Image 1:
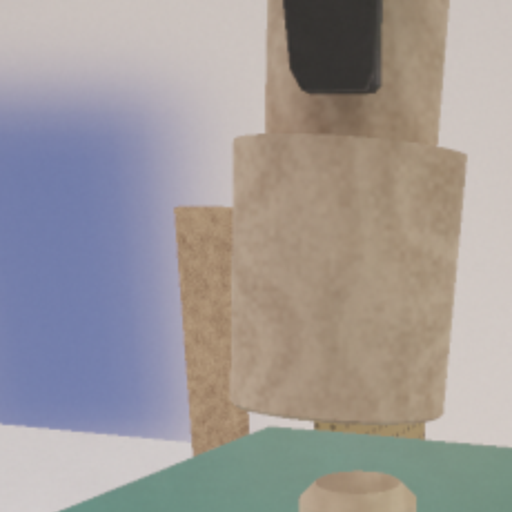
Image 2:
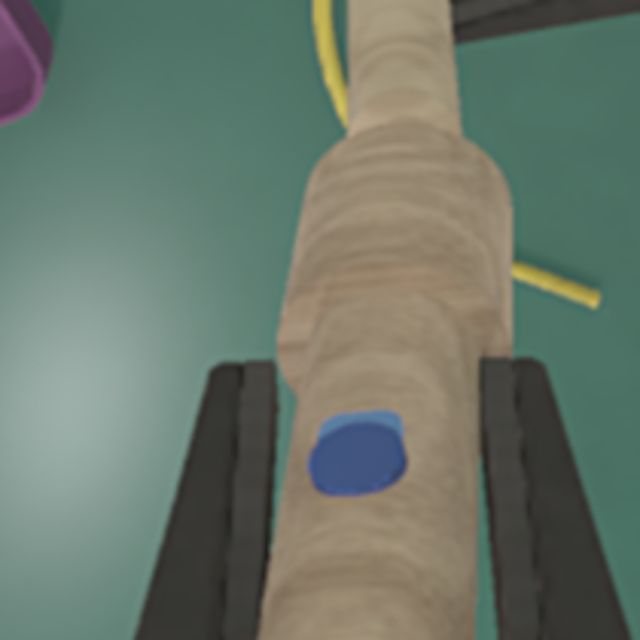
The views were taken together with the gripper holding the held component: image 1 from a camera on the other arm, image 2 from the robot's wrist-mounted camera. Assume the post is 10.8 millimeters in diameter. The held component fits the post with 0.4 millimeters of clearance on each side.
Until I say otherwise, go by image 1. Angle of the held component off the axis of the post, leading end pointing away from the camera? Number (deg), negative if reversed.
-4
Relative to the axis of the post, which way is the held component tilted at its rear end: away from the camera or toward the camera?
away
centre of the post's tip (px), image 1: (357, 482)
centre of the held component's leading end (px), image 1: (337, 408)
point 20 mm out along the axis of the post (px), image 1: (357, 239)
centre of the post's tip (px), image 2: (405, 150)
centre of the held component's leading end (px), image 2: (407, 208)
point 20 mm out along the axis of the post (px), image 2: (411, 292)
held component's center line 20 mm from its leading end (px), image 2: (394, 354)
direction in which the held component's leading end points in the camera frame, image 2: [0.08, -0.60, 0.79]
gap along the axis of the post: 6 mm
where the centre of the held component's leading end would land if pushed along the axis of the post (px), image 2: (406, 166)
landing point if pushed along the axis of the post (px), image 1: (338, 481)
